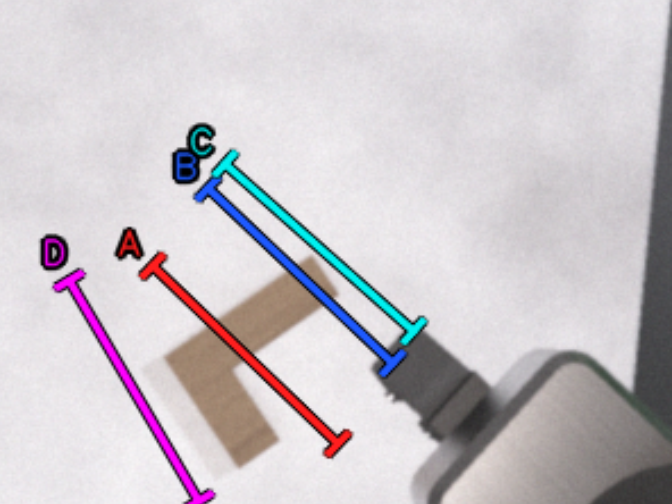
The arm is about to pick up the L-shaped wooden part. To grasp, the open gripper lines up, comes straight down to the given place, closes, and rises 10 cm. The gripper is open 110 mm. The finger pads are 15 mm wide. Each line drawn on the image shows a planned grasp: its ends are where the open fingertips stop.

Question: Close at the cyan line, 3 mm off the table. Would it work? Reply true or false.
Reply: false
